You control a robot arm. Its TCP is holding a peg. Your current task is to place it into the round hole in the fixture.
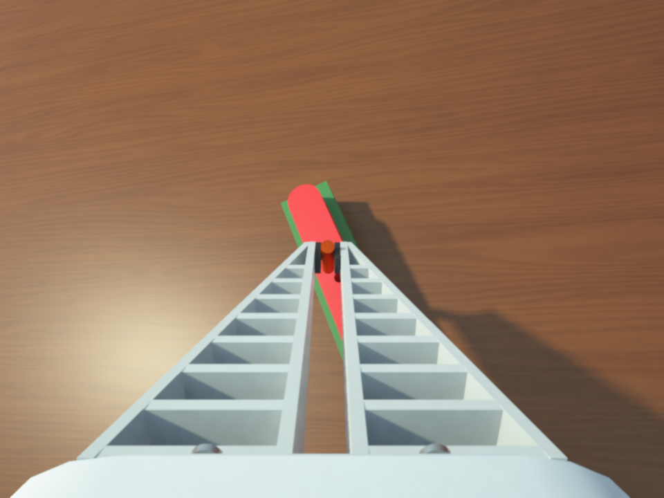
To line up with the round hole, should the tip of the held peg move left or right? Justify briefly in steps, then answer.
Bottom at (328, 268), round hole at (339, 277)
Gap along the axis ≈ 10.7 mm
Pushed straight in, it lands at (334, 276)
Its miss has a component of 5.2 px left
Scale that way ≈ 2.09 px/mm
Offset = 5.2 / 2.09 = 2.5 mm
=> right
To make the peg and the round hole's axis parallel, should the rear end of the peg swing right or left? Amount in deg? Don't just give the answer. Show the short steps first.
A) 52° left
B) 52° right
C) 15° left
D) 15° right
Bottom at (328, 268)
30 mm back along its center line: (327, 248)
If it were straight, that would be at (307, 240)
The difference has a component of 19.5 px right
At about 2.5 px/mm, that's 19.5 / 2.5 = 7.8 mm
Its rear end leans asin(7.8 / 30) = 15° that way, so its bottom points left
=> C
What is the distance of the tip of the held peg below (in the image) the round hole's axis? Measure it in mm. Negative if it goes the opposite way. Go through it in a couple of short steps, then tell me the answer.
Bottom at (328, 268), round hole at (339, 277)
Gap along the axis ≈ 10.7 mm
Pushed straight in, it lands at (334, 276)
Its miss has a component of 1.1 px toward the top of the picture
Scale that way ≈ 2.01 px/mm
Offset = 1.1 / 2.01 = 0.5 mm
=> -0.5
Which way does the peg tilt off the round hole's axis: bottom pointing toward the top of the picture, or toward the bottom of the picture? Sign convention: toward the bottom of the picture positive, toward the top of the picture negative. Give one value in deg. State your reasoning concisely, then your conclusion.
Bottom at (328, 268)
30 mm back along its center line: (327, 248)
If it were straight, that would be at (307, 240)
The difference has a component of 9.2 px toward the bottom of the picture
At about 2.35 px/mm, that's 9.2 / 2.35 = 3.9 mm
Its rear end leans asin(3.9 / 30) = 7° that way, so its bottom points toward the top of the picture
=> -7
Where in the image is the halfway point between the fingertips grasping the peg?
(327, 249)
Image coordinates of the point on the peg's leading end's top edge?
(328, 262)
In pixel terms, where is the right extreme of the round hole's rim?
(345, 276)
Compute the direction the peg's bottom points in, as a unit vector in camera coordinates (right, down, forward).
[0.00, 0.29, 0.96]
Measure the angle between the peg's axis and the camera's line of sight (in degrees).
15
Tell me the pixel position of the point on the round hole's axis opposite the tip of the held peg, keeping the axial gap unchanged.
(333, 268)
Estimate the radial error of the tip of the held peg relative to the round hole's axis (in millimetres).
2.6
